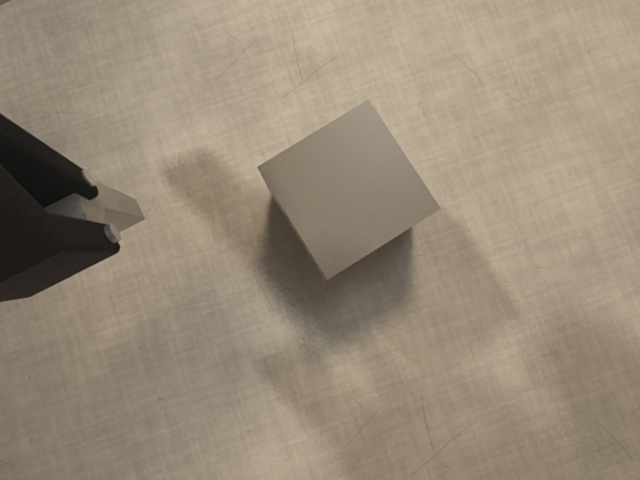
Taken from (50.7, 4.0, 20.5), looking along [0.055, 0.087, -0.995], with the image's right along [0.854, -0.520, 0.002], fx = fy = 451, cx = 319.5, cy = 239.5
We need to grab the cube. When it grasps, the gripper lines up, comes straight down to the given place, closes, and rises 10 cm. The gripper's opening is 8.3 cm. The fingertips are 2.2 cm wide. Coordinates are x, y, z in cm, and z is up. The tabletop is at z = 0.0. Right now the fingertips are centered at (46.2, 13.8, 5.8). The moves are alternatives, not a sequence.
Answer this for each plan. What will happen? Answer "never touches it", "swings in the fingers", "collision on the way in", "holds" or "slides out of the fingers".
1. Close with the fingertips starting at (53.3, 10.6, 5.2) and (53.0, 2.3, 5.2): never touches it
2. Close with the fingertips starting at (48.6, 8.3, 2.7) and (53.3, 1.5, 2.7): slides out of the fingers
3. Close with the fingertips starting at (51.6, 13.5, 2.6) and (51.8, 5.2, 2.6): collision on the way in
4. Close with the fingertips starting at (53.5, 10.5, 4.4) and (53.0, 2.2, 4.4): holds
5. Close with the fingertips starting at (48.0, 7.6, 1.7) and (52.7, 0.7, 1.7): slides out of the fingers
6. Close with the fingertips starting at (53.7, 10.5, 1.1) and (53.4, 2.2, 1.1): holds
